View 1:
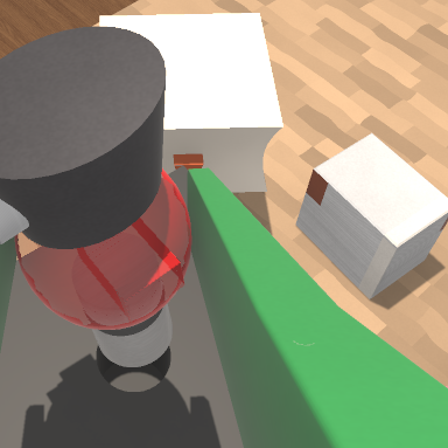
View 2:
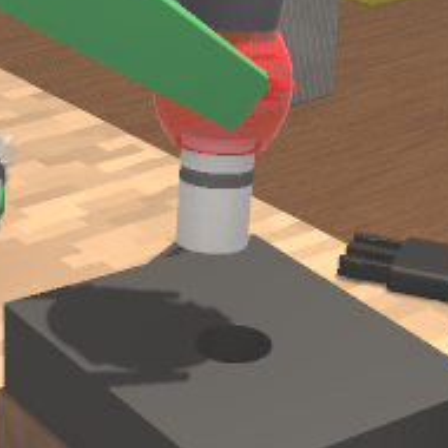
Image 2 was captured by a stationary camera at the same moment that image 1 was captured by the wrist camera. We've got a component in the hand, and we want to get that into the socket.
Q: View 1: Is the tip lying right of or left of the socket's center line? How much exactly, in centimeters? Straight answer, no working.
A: Right, 0.03 cm

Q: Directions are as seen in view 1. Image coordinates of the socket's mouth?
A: (133, 355)

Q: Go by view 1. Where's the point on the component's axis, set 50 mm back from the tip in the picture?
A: (92, 201)

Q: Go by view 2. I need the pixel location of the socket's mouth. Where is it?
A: (233, 343)

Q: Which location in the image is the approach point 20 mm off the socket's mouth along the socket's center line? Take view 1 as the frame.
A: (134, 320)

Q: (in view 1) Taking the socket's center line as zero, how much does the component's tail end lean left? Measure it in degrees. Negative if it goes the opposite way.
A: 9.1

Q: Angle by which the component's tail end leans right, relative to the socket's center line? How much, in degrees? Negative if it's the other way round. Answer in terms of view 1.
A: -9.1

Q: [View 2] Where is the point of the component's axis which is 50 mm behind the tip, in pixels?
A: (226, 36)

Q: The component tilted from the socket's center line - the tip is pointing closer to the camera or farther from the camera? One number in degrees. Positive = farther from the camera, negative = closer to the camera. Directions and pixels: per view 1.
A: -1.2

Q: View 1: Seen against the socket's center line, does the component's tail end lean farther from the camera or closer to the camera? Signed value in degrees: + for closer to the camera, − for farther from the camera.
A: -1.2

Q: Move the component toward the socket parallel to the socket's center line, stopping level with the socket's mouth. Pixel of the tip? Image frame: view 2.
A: (206, 343)

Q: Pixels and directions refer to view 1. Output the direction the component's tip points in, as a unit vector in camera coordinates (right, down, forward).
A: [0.17, 0.64, 0.75]

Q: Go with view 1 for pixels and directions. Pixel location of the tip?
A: (135, 332)

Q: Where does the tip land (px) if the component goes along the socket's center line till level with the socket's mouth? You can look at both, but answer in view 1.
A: (134, 379)

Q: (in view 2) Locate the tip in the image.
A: (211, 243)

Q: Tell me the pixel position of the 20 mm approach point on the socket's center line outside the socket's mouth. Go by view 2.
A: (237, 271)

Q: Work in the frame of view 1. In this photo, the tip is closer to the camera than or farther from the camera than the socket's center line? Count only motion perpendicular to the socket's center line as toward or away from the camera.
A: Closer

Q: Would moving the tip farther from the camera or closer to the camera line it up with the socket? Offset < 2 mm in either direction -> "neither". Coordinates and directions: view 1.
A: Farther

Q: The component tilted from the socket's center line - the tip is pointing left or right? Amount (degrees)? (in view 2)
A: Left, 1.0 deg

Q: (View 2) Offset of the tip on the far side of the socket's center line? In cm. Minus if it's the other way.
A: -0.04
